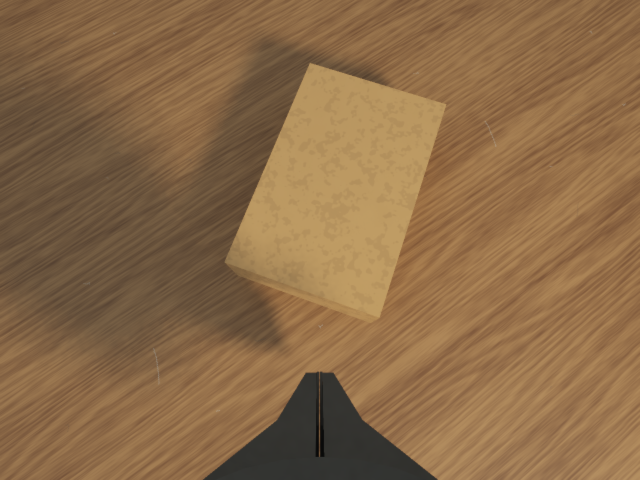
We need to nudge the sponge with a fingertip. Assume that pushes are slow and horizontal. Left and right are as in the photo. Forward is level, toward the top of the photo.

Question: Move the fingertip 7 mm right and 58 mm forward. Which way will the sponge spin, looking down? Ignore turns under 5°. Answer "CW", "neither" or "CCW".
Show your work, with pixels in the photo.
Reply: The push goes from (319, 388) to (336, 247).
In the photo, it goes mostly up.
The center of mass is at (340, 191). Projected to the push's height, it's at (340, 184).
The push's line passes through the center of mass.
Pushing up, through the center of mass, slides it with almost no turn.
Answer: neither

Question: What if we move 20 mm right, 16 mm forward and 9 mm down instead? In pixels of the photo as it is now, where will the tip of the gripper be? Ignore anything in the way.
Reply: (366, 347)

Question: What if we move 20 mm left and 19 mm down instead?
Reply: (274, 385)

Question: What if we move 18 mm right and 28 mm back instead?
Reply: (366, 468)

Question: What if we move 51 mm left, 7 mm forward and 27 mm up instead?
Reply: (168, 372)
